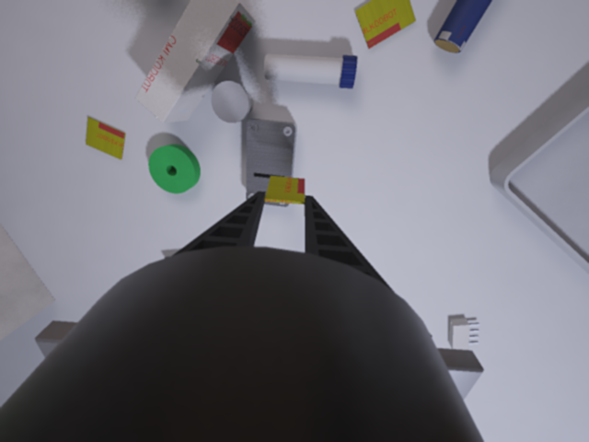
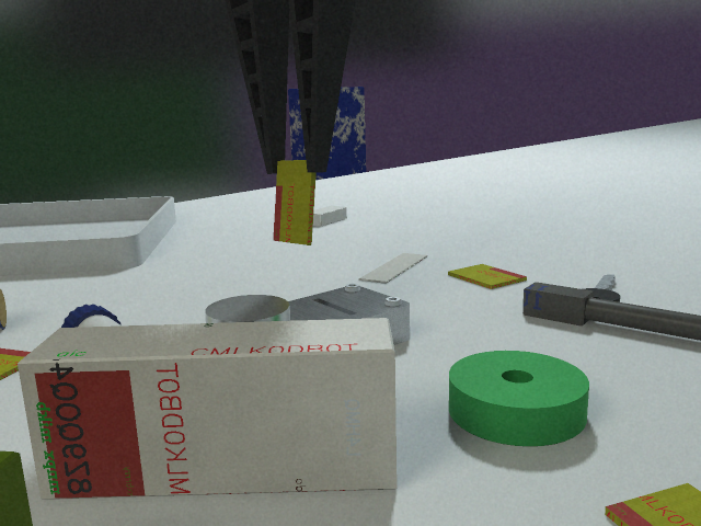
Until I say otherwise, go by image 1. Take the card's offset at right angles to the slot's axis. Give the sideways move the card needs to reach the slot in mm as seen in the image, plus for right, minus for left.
-18.0 mm
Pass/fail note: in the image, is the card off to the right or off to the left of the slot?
Off to the right
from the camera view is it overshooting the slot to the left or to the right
to the right
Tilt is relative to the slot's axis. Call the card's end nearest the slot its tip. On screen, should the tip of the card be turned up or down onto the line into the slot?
down
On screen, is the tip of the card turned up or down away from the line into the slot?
up
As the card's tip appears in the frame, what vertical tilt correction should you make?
Tip tilted down
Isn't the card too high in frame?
Yes
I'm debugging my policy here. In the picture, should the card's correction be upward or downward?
Downward
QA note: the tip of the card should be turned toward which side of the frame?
Right
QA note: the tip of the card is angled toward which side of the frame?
Left
